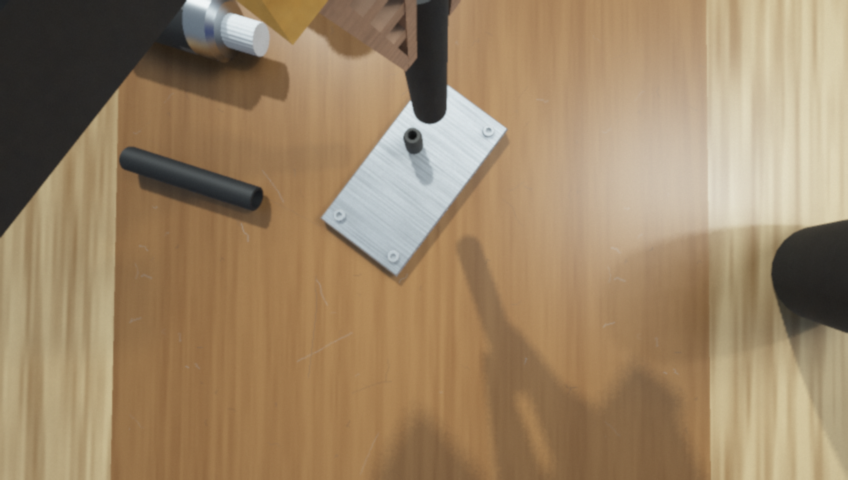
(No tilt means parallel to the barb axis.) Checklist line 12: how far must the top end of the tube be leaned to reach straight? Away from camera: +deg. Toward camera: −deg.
-2°
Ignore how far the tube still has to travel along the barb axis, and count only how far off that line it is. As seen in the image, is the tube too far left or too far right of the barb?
Too far right
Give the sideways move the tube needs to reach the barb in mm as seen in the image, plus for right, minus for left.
-6.5 mm
